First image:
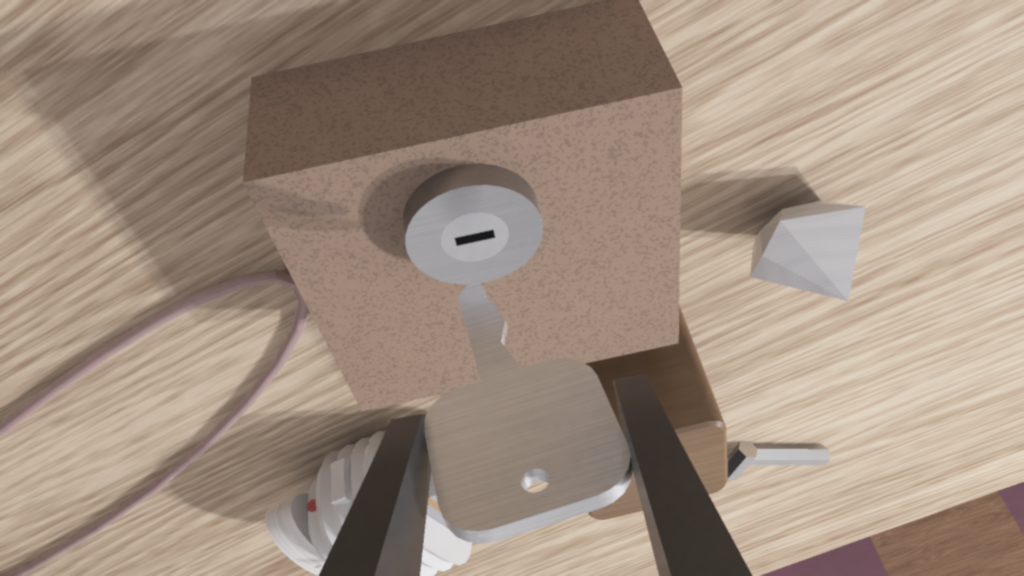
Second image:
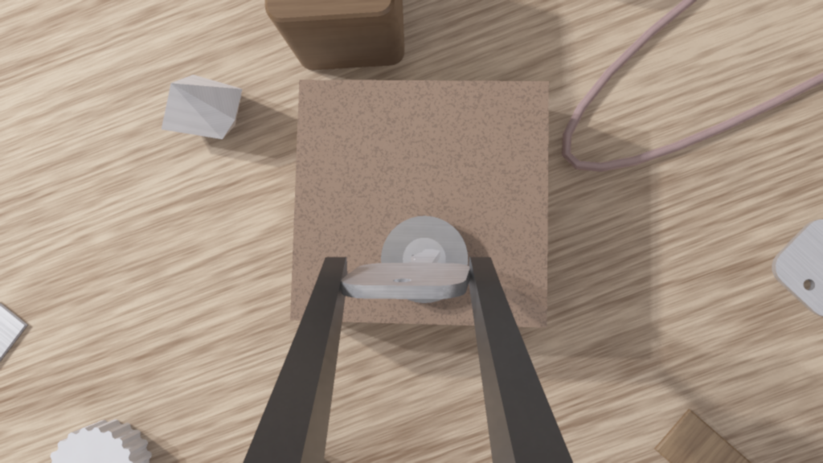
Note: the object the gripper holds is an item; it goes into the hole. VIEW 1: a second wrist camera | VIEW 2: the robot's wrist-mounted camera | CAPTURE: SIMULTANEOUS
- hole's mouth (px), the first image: (474, 237)
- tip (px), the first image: (474, 286)
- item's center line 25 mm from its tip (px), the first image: (502, 375)
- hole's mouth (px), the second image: (424, 259)
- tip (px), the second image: (429, 252)
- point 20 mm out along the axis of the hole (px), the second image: (421, 257)
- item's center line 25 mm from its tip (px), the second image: (417, 267)
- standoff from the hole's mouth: 10.5 mm
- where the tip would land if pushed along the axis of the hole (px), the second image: (430, 253)
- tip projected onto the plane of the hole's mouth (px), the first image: (467, 245)
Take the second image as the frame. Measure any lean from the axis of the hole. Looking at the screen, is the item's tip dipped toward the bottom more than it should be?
No
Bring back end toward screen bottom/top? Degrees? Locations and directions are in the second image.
Toward screen top, 11°
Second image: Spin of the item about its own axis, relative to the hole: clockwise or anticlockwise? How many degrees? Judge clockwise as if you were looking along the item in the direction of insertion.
2° anticlockwise
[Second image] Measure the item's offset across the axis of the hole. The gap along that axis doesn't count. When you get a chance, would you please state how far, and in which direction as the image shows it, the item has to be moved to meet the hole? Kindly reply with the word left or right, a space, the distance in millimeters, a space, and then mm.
left 1.8 mm
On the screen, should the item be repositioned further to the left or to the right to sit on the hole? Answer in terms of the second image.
It should be repositioned further to the left.
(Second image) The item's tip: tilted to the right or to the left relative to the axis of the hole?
right
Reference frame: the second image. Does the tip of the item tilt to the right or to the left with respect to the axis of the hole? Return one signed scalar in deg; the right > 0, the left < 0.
5
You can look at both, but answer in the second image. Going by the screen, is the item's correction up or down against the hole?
The correction is down on the screen.
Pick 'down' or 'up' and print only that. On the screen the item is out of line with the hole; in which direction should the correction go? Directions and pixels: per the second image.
down
